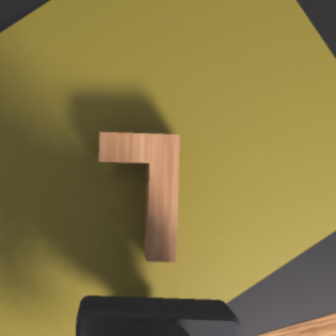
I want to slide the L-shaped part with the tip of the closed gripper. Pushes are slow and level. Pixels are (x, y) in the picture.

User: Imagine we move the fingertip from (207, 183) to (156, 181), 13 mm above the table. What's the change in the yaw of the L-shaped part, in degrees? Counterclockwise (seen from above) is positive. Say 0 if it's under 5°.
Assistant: 0
